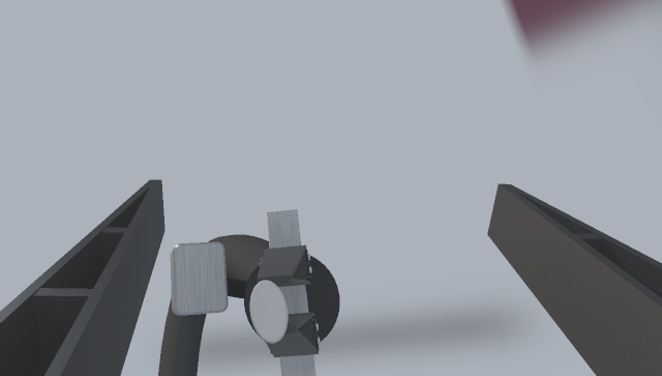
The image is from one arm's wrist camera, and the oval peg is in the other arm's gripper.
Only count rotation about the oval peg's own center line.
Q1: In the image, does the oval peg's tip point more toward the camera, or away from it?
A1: toward
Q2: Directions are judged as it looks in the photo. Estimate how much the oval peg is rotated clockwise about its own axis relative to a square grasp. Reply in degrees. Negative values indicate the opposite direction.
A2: -4.2
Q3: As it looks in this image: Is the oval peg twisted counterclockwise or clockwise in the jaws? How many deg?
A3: counterclockwise, 4.2°
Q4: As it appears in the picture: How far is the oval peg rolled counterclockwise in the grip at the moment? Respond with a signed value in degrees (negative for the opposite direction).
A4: 4.2
